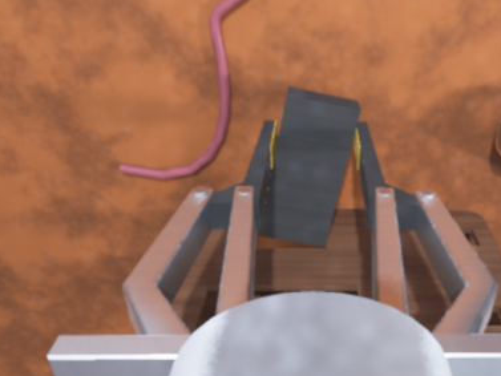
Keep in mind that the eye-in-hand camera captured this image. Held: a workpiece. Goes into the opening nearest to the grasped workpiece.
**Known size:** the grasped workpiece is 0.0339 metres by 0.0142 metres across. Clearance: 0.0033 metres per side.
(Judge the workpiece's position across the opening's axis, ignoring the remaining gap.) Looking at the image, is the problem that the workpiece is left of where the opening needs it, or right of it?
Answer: It's right of it.
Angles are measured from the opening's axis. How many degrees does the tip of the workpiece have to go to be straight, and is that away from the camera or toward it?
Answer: 5°, away from the camera
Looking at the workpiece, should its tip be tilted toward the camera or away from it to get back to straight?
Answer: away
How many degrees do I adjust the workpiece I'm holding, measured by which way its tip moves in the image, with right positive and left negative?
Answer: 12°
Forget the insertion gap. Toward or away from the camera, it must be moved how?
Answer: Away from the camera
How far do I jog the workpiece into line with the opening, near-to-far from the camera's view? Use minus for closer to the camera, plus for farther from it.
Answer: +4 mm
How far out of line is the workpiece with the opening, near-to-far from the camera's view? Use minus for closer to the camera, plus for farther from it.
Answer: -4 mm
